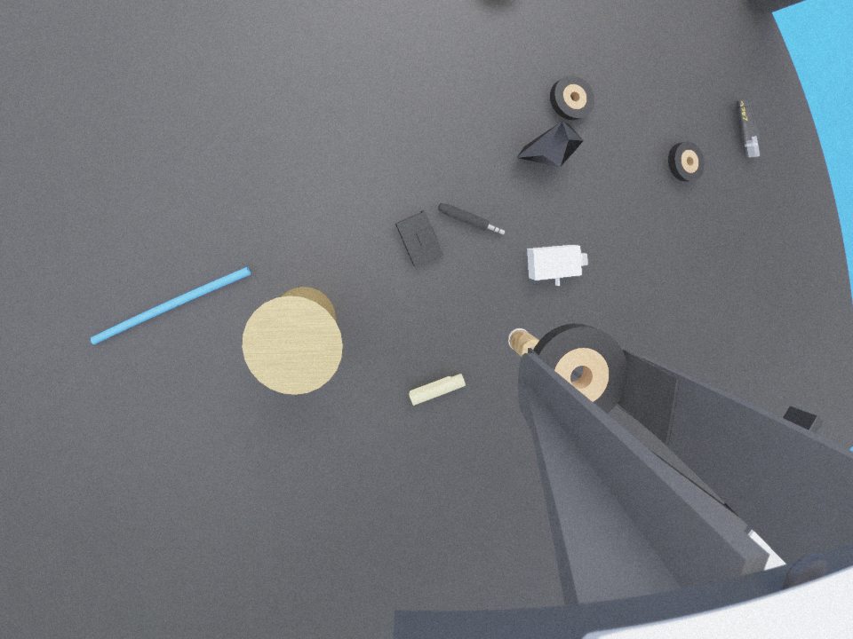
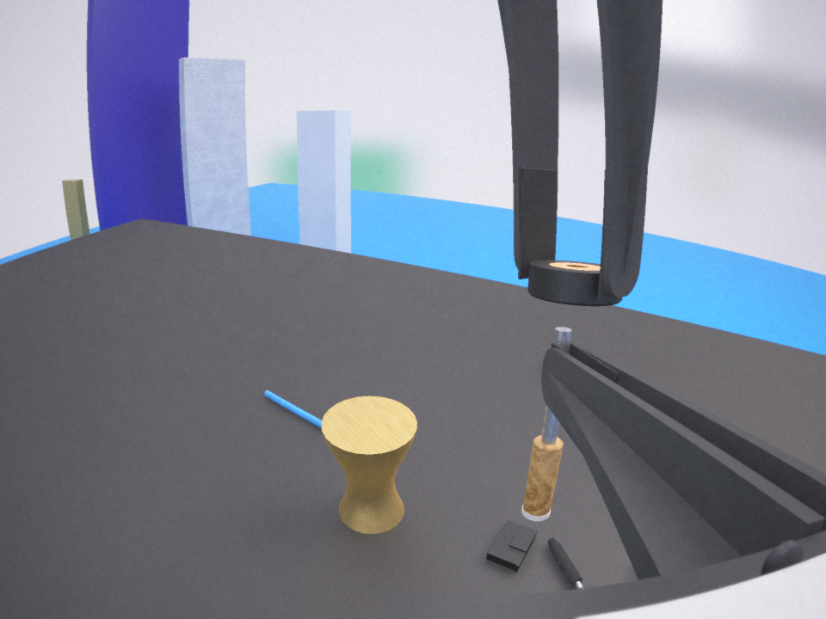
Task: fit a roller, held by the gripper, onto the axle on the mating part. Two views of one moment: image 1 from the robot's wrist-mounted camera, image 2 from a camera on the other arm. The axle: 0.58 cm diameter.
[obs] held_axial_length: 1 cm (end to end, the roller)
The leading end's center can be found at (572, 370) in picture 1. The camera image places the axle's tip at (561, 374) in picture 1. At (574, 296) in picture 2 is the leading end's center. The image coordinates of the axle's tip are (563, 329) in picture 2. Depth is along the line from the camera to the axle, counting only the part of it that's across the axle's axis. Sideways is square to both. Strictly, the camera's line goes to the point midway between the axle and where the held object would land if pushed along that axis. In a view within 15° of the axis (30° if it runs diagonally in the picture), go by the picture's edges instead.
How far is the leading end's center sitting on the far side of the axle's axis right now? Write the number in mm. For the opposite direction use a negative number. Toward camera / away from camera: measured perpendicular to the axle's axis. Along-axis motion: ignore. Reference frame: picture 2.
3.1
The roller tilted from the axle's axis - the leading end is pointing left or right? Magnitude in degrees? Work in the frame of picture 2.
1° right
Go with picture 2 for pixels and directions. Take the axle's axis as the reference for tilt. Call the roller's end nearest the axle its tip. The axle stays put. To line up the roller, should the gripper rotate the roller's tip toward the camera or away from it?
Rotate the tip 2° away from the camera.
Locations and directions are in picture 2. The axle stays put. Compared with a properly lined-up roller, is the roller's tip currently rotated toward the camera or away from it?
The tip is rotated 2° toward the camera.
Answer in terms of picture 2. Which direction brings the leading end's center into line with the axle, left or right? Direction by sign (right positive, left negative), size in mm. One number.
-2.8
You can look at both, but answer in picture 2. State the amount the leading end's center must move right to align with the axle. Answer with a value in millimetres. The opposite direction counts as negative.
-2.8
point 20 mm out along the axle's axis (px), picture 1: (578, 388)
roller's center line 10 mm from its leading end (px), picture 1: (581, 376)
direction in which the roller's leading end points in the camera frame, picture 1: [0.03, -0.10, 0.99]
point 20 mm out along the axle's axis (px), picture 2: (568, 271)
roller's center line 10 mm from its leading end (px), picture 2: (577, 267)
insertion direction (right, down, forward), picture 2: [-0.01, 0.97, 0.25]
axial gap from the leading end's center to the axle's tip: 11.1 mm
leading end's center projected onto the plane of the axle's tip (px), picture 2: (571, 327)
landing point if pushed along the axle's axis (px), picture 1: (563, 363)
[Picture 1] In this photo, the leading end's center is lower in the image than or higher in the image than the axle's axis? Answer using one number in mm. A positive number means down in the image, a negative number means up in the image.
-4.2
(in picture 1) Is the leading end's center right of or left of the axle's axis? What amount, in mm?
0.5 mm right
